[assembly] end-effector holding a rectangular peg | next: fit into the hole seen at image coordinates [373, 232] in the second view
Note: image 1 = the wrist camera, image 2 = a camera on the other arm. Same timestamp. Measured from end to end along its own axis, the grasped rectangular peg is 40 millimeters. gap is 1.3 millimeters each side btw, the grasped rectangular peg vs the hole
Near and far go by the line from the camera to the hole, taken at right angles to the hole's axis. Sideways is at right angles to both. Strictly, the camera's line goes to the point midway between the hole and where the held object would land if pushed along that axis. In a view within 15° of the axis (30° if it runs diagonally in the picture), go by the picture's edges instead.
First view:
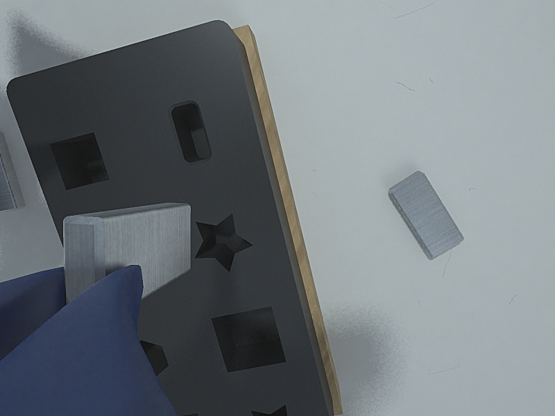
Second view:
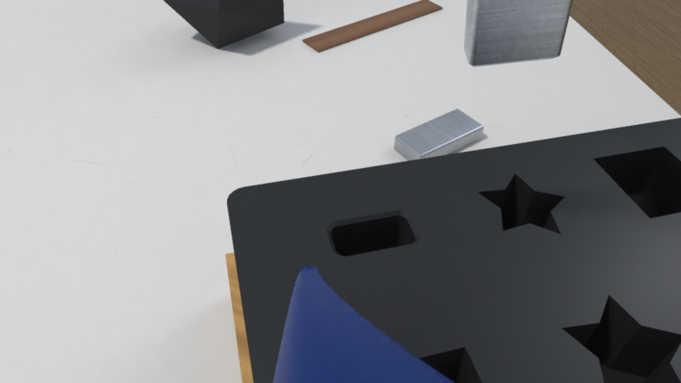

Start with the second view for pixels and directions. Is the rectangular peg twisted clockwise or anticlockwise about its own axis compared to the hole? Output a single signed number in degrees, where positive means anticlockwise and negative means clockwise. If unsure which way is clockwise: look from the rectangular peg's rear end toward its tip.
-14
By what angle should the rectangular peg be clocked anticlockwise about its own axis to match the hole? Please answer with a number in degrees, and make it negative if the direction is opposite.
14
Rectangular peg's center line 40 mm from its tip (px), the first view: [81, 271]
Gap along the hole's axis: 45 mm
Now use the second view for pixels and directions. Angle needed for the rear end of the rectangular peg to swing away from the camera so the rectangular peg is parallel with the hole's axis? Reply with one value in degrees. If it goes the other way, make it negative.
7
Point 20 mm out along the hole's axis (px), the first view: [171, 135]
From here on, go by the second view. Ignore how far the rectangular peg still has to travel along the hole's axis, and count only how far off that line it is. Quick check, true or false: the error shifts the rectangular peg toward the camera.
False
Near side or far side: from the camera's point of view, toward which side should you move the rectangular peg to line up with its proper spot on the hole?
Near side
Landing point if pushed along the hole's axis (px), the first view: [215, 203]
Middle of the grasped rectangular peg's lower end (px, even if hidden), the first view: [178, 236]
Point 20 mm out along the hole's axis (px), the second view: [379, 172]
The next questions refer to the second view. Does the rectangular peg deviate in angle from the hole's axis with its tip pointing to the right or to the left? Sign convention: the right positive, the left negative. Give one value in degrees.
6
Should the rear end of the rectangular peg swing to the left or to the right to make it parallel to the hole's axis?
Right
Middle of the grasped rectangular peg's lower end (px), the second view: [510, 55]
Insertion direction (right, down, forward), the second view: [-0.02, 0.72, 0.69]
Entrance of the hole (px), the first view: [189, 133]
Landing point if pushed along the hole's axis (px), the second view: [467, 208]
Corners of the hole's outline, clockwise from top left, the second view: [328, 225], [404, 211], [418, 239], [338, 255]
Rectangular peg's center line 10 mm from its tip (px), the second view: [517, 10]
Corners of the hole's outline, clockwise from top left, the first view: [168, 108], [195, 101], [210, 157], [185, 164]
